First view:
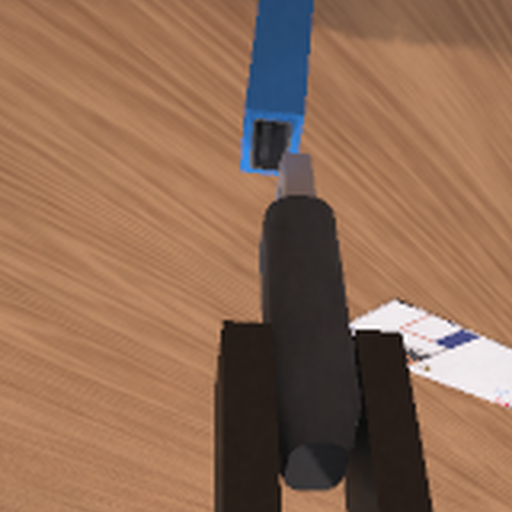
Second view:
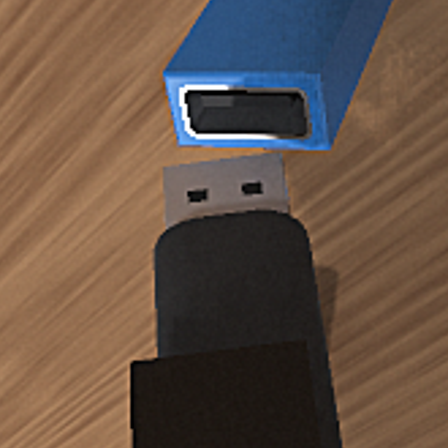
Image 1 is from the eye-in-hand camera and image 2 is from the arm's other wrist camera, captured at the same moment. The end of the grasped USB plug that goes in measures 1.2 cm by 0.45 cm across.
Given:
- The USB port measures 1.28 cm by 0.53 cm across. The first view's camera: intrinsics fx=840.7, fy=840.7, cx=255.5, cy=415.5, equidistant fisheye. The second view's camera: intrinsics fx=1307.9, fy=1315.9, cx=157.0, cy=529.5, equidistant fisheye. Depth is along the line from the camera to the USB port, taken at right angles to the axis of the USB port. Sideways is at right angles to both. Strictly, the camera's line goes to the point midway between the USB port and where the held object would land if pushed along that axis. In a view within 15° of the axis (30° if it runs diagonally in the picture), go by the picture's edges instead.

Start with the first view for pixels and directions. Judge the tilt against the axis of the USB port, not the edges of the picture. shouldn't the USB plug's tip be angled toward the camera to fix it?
yes

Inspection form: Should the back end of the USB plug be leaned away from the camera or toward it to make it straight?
The back end should be leaned 19.2° away from the camera.

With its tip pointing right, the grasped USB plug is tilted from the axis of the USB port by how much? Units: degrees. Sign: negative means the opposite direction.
-5.8

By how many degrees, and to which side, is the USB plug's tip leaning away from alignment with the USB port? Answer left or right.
5.8 degrees, left

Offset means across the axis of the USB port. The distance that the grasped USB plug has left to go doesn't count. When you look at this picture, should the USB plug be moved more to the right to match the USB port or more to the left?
left

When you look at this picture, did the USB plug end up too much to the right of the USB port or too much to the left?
right

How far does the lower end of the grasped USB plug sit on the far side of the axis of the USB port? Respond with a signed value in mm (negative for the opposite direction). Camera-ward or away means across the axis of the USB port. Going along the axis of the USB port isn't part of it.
1
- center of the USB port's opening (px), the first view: (270, 146)
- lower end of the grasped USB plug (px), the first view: (291, 183)
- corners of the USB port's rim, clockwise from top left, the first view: (256, 119), (290, 123), (283, 170), (251, 167)
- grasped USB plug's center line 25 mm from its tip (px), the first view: (301, 294)
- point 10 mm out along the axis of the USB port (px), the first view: (265, 198)
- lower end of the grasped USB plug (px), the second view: (224, 175)
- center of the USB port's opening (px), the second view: (245, 112)
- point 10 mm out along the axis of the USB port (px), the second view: (217, 165)
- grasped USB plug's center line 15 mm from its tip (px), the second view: (234, 273)
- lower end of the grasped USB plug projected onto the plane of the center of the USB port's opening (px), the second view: (240, 143)
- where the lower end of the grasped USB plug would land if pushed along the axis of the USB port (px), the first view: (294, 153)
